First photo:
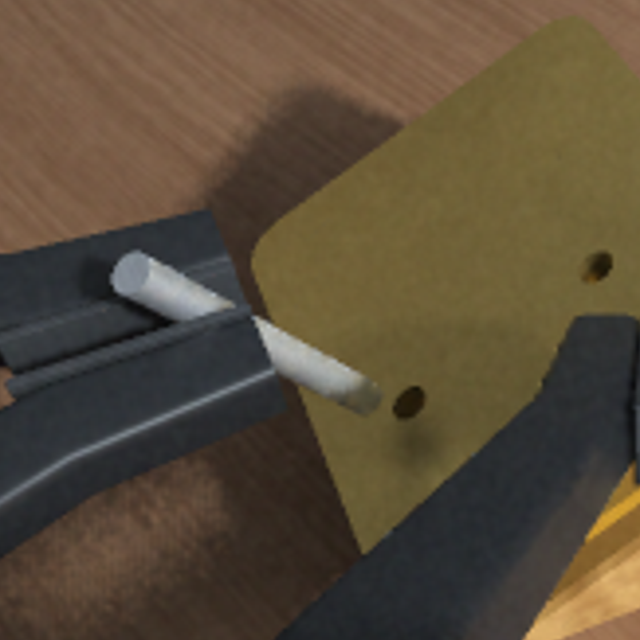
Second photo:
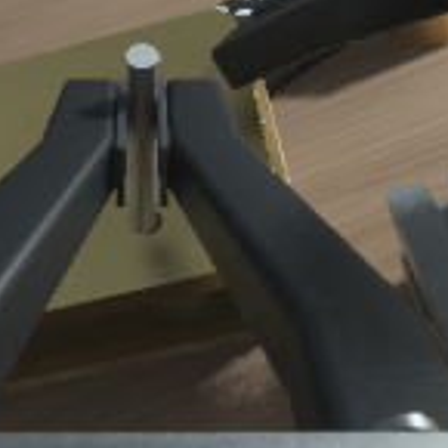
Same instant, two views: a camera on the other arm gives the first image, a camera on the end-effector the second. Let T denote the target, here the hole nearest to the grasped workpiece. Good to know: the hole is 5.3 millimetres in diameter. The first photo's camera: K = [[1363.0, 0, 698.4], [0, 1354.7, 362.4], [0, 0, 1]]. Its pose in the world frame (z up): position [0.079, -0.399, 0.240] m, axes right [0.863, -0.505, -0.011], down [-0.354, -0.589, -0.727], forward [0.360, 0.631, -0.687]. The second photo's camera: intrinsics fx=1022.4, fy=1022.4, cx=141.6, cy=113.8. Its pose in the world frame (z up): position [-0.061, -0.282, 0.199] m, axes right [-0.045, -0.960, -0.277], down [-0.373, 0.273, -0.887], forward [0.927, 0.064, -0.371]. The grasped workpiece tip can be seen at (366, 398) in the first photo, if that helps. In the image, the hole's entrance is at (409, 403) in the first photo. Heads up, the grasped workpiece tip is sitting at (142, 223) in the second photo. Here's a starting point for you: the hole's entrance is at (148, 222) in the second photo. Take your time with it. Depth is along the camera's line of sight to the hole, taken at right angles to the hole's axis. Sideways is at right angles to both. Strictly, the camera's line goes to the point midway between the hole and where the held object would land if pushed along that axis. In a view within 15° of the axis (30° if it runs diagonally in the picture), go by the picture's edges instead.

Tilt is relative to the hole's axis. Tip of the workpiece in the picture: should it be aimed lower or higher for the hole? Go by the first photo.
lower

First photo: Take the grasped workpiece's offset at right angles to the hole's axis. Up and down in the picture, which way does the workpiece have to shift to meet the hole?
Up

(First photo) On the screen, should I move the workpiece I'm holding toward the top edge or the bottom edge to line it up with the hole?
top

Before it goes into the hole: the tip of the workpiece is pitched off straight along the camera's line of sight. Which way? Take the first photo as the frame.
Away from the lens

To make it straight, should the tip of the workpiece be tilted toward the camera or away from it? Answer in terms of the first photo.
The tip should be tilted 13.5° toward the camera.
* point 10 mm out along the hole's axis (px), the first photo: (366, 365)
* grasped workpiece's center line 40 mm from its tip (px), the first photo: (165, 291)
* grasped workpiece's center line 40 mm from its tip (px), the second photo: (142, 79)
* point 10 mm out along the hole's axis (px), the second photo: (134, 191)
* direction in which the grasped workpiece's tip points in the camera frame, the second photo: [0.00, 0.63, 0.78]
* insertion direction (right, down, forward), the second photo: [0.26, 0.63, 0.73]
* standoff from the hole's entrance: 5.1 mm
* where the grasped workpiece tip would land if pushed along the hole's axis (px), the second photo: (149, 238)
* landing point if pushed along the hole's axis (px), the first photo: (388, 416)
